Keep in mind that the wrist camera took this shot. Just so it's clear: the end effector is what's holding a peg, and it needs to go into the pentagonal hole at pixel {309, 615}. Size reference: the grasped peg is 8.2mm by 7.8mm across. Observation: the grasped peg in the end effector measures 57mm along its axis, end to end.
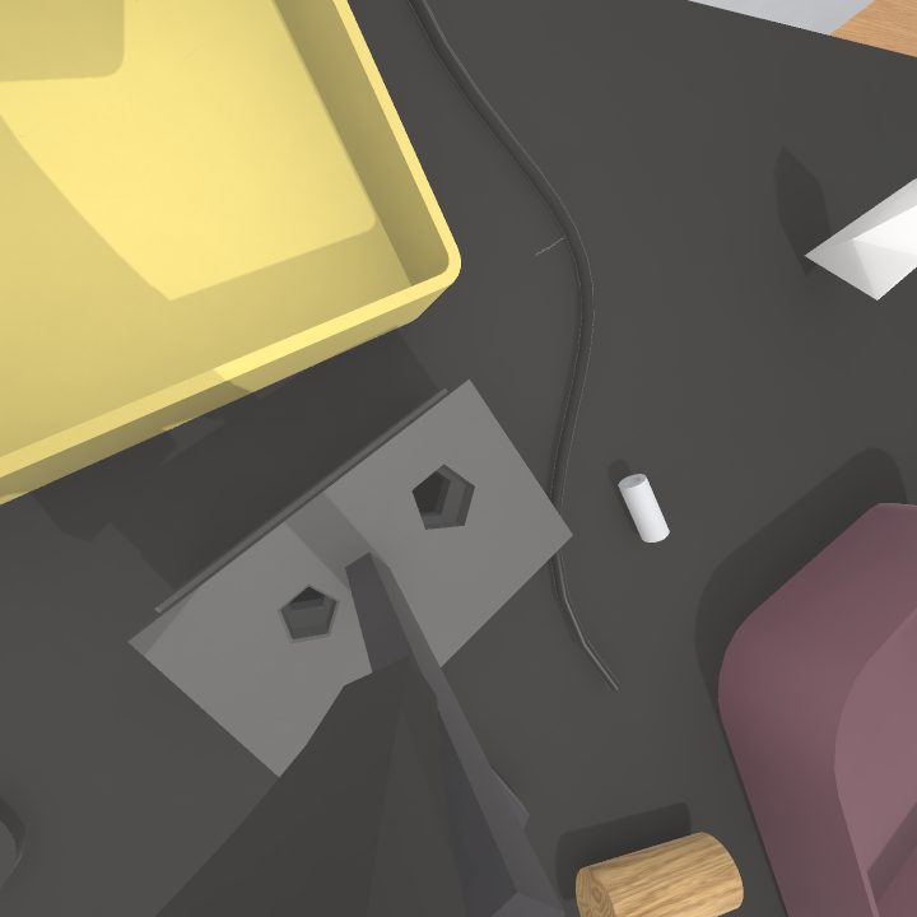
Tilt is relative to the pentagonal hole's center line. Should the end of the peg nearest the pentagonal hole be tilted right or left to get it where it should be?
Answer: left

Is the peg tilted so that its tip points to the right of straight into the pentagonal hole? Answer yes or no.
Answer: yes

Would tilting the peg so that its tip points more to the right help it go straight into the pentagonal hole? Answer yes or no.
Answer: no

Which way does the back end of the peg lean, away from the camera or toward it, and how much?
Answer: Away from the camera, 7 degrees.

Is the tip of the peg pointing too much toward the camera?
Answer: Yes

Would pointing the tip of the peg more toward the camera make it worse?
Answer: Yes

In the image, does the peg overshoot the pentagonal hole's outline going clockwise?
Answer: Yes.

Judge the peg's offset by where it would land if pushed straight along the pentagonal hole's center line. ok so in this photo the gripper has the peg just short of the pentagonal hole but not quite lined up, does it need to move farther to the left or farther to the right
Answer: farther to the left

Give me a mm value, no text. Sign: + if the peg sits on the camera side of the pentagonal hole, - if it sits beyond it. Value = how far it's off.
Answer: 3.3

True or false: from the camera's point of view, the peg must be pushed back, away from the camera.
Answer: True
